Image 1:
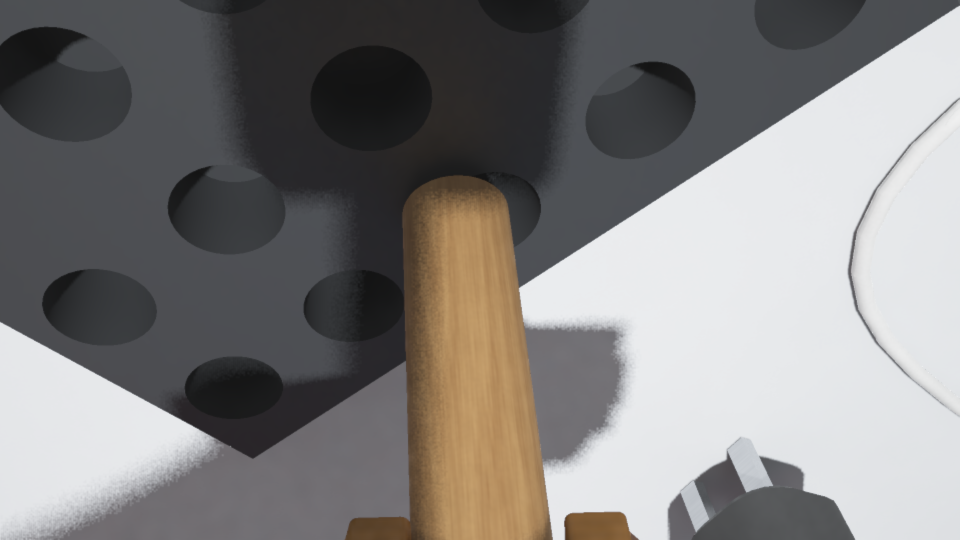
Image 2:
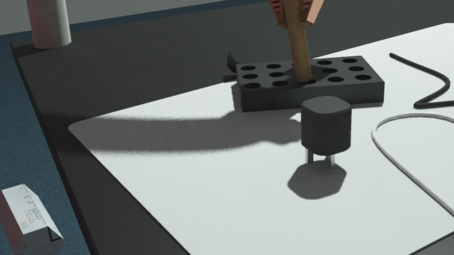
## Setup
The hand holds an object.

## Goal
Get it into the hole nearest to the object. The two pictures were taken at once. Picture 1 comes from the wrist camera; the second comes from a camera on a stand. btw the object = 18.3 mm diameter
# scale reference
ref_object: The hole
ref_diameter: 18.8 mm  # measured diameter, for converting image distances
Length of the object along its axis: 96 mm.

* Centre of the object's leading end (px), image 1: (455, 214)
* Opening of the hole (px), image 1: (488, 215)
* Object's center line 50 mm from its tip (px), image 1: (476, 476)
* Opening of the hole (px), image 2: (307, 81)
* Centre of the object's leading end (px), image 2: (303, 78)
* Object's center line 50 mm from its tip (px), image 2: (297, 37)
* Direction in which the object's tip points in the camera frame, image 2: [0.20, 0.88, 0.44]
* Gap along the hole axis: 1.5 mm
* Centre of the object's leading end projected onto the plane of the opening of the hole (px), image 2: (303, 80)
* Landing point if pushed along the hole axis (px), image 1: (454, 209)

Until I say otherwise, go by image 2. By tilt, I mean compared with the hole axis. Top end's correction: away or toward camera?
away

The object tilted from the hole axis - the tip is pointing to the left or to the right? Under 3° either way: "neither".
Right

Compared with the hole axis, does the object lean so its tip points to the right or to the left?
Right

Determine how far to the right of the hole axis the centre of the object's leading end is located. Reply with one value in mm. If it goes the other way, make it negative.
-4.5

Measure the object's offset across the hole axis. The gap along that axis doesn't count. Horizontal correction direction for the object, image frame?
right

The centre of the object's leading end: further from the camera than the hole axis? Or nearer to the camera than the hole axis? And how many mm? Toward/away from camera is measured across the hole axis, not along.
Further, 4.7 mm

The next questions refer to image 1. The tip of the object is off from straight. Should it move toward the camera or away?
away

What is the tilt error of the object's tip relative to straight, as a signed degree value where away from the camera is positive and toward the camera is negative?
-5°
